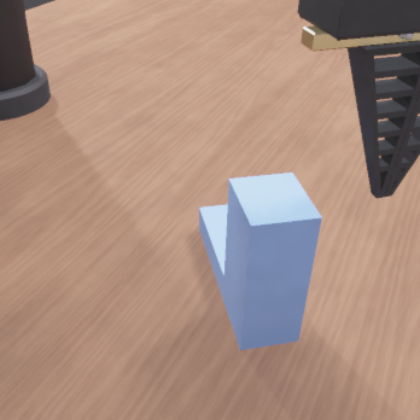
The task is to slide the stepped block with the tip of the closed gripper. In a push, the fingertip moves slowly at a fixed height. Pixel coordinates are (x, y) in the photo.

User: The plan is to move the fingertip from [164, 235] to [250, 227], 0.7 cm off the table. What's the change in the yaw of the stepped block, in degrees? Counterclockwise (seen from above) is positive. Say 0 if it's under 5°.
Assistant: -30
